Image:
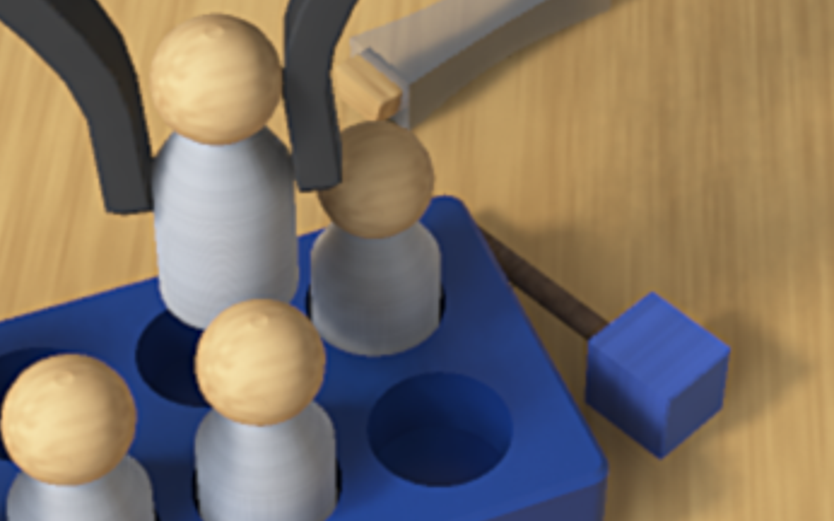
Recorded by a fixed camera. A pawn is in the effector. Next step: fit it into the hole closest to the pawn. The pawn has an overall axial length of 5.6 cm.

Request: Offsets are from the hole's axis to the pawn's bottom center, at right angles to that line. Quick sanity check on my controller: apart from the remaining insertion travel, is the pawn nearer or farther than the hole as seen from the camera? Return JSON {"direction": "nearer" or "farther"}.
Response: {"direction": "nearer"}
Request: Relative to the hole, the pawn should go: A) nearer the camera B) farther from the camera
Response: B
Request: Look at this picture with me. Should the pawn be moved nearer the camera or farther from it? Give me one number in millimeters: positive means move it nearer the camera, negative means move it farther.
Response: -8 mm
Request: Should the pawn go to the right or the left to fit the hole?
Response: It should go to the left.
